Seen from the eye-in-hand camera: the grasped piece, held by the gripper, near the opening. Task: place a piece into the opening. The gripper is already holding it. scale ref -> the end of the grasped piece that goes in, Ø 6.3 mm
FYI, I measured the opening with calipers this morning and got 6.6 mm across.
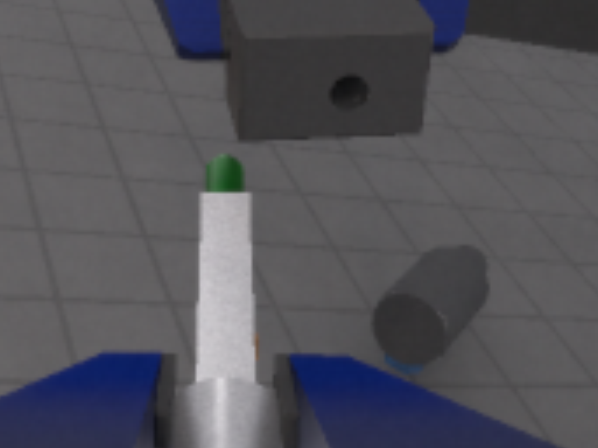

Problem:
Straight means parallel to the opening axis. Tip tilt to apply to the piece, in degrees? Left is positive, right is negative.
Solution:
+7°
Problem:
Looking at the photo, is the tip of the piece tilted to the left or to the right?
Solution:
To the right.
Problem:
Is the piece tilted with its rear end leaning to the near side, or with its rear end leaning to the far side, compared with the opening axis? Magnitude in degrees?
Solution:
far side, 1°
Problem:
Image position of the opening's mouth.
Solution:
(349, 93)
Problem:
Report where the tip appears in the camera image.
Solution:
(224, 163)
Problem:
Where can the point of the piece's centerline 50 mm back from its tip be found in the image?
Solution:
(225, 374)
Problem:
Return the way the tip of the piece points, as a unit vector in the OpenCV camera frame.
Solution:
[-0.01, -0.58, 0.81]
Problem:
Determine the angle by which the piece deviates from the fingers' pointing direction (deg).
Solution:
24°
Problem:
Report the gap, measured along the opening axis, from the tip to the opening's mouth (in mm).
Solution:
6 mm
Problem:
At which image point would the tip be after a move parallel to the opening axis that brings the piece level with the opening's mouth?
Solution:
(220, 145)
